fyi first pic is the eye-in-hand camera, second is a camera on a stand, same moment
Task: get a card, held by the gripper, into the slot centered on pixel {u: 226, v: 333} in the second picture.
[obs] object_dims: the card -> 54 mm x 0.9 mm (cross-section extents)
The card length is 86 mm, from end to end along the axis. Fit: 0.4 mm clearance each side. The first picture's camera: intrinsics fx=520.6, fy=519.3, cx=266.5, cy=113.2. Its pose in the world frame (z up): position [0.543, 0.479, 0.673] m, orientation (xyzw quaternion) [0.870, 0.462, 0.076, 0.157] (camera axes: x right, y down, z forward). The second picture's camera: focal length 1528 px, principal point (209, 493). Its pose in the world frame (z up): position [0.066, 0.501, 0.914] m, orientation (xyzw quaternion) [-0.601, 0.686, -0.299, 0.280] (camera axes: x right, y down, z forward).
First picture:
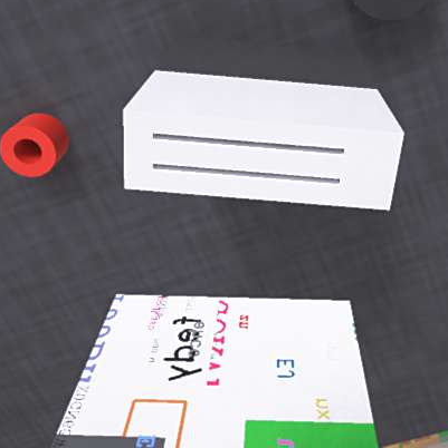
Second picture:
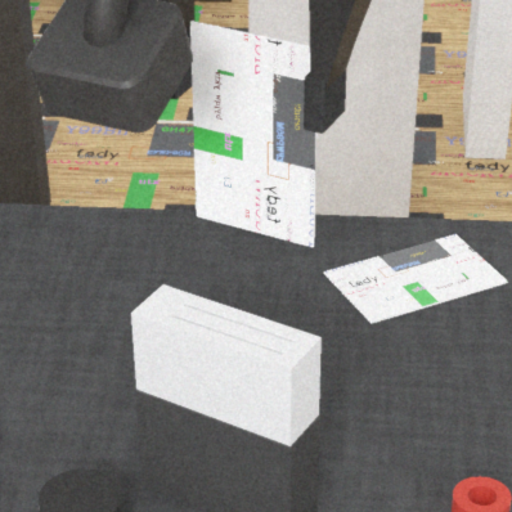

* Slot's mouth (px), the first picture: (248, 144)
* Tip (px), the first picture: (232, 298)
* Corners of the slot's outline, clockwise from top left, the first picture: (155, 134), (342, 149), (341, 155), (155, 139)
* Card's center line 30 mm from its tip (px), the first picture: (219, 412)
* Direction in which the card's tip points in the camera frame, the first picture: [0.02, -0.34, 0.94]
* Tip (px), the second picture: (254, 231)
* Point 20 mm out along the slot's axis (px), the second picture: (225, 294)
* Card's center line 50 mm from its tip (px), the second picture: (253, 121)
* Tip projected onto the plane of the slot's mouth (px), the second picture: (254, 307)
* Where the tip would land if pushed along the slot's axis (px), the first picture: (242, 213)

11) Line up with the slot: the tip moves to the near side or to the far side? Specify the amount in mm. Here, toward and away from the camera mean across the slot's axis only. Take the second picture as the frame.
Near side, 19 mm

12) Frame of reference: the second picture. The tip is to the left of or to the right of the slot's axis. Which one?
Right

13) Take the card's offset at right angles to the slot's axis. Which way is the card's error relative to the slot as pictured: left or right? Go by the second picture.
Right

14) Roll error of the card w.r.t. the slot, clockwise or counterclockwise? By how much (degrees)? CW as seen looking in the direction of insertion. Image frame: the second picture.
Counterclockwise, 3.7 deg

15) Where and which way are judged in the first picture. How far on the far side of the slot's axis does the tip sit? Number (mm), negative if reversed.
23
